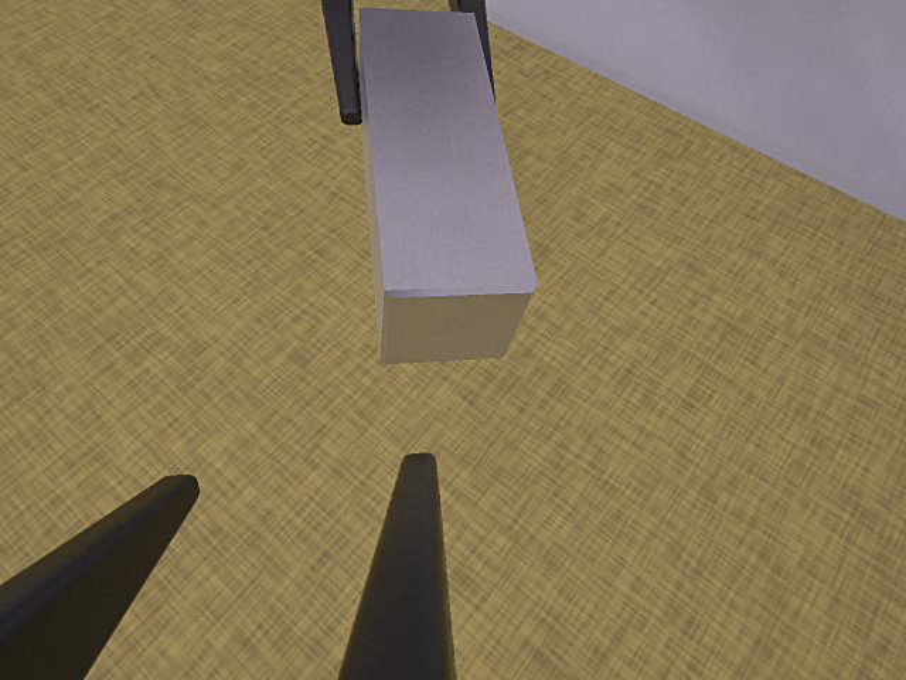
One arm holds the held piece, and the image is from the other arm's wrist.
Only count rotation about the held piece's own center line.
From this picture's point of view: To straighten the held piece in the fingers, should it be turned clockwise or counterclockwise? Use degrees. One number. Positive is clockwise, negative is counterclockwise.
-7
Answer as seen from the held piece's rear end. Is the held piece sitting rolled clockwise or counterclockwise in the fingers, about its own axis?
Counterclockwise
